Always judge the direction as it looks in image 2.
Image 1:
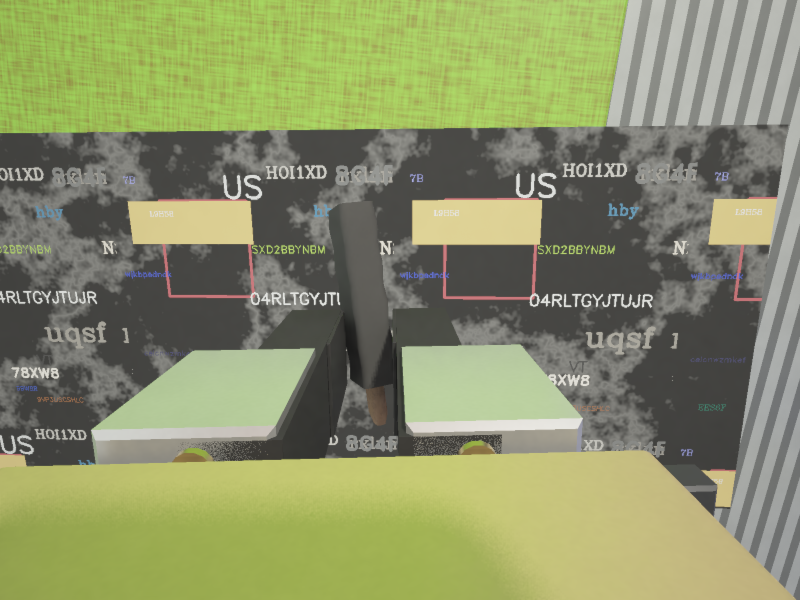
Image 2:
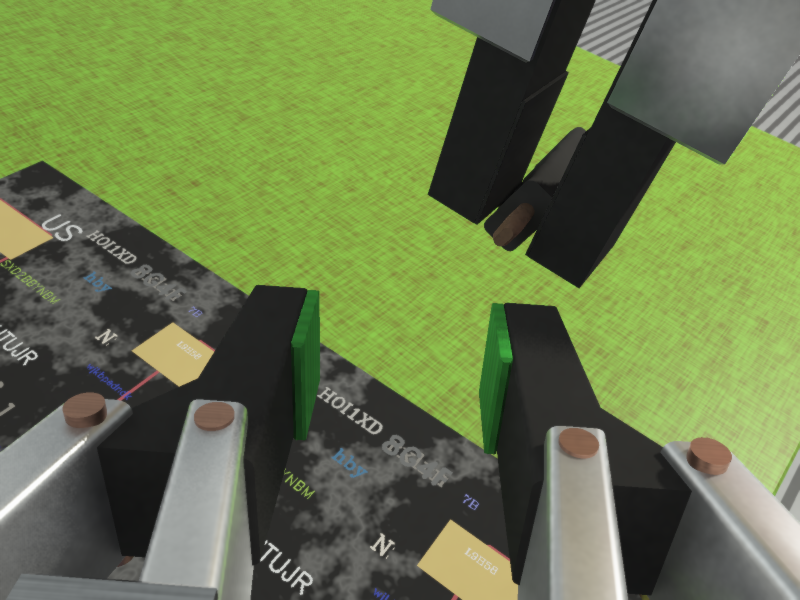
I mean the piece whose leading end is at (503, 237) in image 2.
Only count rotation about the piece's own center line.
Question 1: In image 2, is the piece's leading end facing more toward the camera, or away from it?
toward

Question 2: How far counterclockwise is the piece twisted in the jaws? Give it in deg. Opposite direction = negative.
-19
